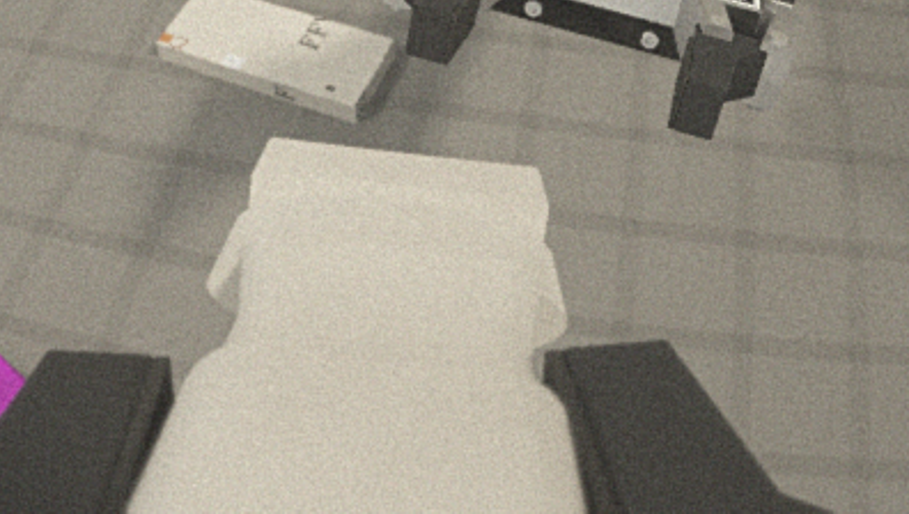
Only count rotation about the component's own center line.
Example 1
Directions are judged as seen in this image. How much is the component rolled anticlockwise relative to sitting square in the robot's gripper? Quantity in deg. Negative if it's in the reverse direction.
-6.7
